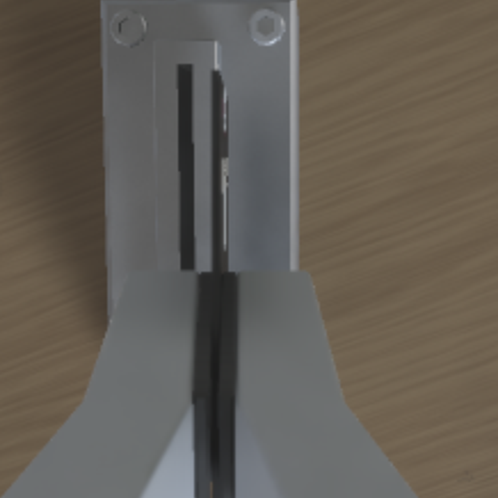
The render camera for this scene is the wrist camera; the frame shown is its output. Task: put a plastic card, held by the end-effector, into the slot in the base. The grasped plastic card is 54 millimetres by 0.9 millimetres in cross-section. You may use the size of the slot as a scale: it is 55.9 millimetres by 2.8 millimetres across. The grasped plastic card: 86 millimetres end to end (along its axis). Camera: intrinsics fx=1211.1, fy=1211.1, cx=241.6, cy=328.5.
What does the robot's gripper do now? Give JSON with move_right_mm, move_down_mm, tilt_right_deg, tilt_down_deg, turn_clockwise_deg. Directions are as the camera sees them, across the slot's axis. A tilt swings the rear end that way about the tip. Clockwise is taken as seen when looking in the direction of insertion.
{"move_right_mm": -7.8, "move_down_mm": -6.3, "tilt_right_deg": -3, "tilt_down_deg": 0, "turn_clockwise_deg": 0}

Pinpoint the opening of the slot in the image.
[187, 221]

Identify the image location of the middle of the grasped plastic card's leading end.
[226, 260]

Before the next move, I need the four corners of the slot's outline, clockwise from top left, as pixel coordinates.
[177, 64], [192, 64], [196, 372], [181, 372]

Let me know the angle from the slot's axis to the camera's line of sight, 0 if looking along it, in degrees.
7°

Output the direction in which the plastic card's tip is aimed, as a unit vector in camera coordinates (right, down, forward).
[0.00, -0.14, 0.99]

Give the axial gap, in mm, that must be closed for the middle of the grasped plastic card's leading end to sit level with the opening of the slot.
Unclear when looking along the axis: probably 4 to 27 mm. A side view would settle it.

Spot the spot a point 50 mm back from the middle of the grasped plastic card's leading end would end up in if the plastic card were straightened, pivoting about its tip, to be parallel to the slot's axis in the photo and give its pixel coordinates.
[199, 295]

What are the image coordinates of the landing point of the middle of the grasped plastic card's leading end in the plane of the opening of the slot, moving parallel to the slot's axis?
[229, 256]
